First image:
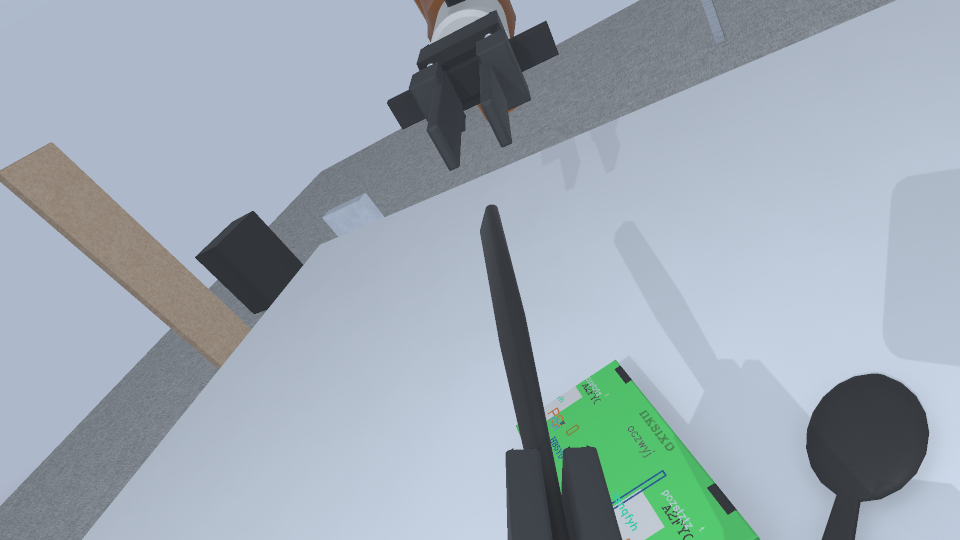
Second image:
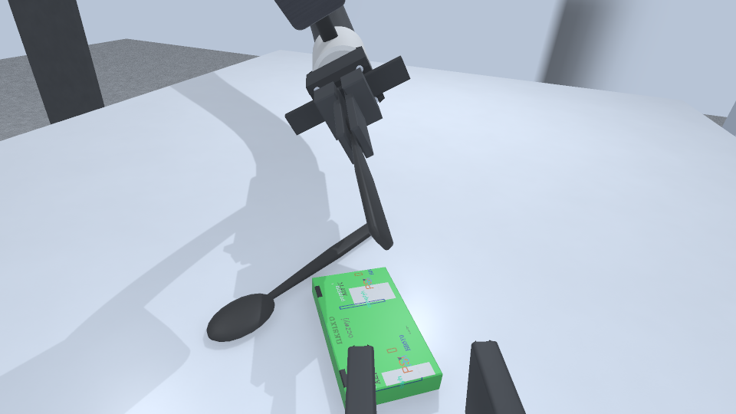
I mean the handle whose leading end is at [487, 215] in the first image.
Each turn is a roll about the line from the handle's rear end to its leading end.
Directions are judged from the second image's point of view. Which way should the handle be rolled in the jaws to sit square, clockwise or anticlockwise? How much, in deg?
15° clockwise

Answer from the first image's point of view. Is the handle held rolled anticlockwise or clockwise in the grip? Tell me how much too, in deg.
15° clockwise

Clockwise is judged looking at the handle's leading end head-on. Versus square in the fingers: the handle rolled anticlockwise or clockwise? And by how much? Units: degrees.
15° anticlockwise

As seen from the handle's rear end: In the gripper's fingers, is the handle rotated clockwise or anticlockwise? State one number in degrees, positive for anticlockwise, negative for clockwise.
-15
